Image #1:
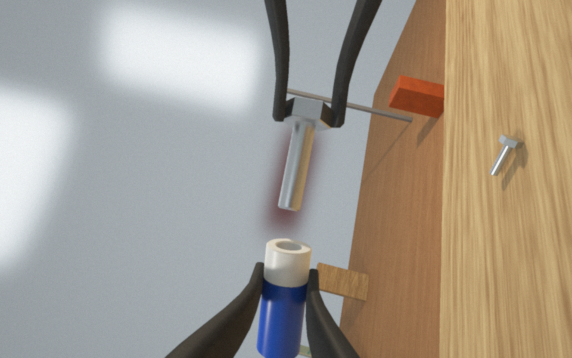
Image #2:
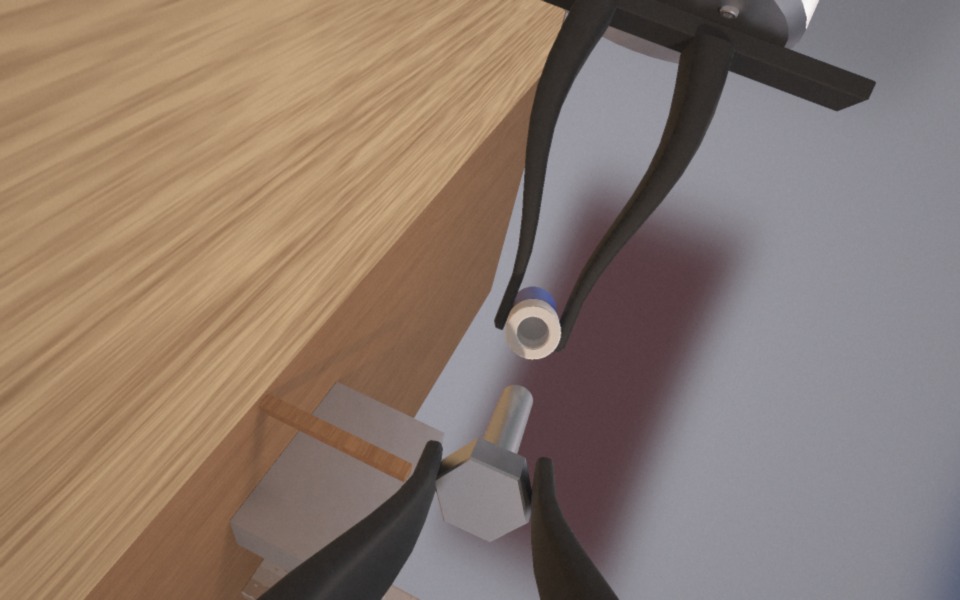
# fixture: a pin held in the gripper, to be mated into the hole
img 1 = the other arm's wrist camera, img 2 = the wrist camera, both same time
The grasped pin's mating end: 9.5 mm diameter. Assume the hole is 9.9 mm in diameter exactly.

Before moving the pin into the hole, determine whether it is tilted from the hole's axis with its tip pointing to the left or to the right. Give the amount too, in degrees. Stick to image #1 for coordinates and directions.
Left, 5°

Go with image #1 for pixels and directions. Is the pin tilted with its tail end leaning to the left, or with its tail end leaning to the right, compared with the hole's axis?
Right

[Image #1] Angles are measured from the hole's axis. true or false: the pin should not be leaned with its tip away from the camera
false

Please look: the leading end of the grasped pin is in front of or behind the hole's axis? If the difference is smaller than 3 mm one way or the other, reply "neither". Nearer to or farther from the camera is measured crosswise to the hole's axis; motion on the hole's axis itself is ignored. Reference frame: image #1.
Behind

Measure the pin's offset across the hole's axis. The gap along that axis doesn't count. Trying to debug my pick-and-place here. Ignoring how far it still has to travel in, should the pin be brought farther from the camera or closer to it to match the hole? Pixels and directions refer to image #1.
Closer

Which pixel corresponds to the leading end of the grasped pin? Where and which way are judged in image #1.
(288, 209)

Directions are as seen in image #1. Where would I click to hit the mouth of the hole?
(289, 245)

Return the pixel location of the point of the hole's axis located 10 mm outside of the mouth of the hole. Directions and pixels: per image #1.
(292, 219)

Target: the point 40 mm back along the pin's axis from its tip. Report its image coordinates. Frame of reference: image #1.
(305, 118)

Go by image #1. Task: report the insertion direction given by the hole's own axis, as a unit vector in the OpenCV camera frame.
[-0.10, 0.99, 0.13]

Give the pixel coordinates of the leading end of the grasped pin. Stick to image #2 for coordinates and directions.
(517, 397)

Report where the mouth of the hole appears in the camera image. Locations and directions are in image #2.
(532, 332)

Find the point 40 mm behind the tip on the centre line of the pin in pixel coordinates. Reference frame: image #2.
(485, 485)

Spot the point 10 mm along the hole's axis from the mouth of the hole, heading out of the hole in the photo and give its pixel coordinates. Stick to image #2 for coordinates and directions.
(532, 340)

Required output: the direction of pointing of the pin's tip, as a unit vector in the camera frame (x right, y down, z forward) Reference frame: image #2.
[0.24, -0.35, 0.91]

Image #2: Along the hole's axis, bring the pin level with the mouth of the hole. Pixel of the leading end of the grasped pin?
(518, 387)

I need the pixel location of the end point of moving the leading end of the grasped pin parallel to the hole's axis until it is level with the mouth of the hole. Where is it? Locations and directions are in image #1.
(286, 231)

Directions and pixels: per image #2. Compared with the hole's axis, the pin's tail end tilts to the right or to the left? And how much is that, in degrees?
Left, 8°

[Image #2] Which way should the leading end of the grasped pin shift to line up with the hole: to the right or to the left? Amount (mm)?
Right, 4 mm
